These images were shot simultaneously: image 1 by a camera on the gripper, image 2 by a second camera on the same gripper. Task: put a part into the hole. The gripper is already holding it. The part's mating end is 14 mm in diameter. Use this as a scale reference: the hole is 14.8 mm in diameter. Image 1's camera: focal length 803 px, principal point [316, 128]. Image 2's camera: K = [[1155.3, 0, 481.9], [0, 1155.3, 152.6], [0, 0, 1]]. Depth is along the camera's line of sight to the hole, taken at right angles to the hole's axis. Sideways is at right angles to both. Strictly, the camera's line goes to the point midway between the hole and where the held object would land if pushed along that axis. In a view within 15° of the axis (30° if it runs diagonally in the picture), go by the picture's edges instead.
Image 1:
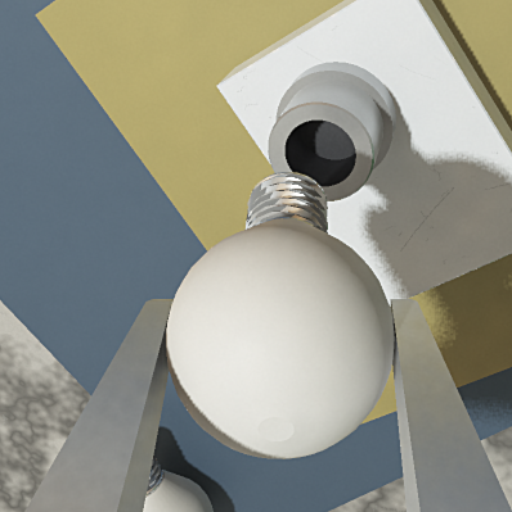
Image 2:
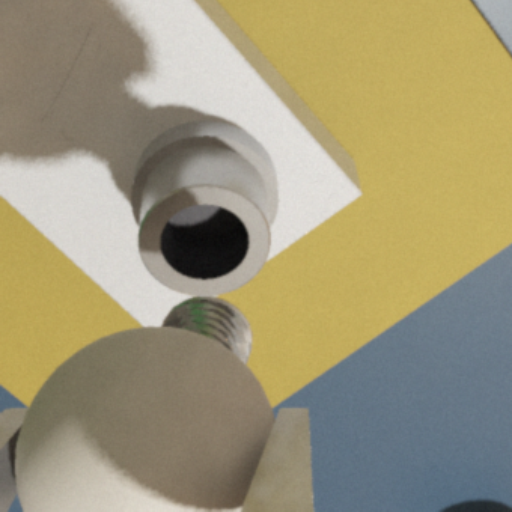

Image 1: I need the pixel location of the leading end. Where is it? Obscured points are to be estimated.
[288, 202]

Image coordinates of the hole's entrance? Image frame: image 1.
[320, 153]

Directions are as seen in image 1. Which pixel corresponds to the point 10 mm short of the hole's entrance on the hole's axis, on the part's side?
[309, 174]

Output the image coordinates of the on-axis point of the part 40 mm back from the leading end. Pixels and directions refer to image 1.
[278, 379]

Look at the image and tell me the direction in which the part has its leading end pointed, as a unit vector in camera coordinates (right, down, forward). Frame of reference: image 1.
[0.00, -0.50, 0.87]

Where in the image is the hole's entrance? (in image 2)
[205, 242]

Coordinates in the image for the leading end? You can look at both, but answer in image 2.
[208, 334]

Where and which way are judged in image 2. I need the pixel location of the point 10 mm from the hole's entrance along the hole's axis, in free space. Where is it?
[204, 273]

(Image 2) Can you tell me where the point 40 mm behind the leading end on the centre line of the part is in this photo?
[132, 490]

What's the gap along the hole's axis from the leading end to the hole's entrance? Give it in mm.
25.3 mm

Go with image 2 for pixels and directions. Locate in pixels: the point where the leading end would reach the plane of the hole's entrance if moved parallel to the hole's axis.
[209, 249]

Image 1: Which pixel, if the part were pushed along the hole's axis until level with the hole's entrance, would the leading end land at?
[317, 147]

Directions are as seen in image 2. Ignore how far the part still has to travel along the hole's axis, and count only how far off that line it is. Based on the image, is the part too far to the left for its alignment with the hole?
No

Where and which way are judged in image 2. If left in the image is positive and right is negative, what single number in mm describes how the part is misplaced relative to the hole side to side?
-0.7 mm

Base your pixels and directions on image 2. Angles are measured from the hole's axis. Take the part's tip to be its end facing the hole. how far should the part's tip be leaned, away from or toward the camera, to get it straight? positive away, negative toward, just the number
-7°

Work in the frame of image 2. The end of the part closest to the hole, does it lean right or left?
It leans right.

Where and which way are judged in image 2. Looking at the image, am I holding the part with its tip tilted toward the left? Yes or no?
No

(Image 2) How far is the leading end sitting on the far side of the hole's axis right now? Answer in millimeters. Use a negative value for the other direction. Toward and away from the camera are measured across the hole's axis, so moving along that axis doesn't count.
1.4

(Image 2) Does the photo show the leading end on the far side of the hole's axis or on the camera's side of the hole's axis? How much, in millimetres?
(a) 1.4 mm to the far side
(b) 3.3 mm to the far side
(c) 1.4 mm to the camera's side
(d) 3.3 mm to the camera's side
a
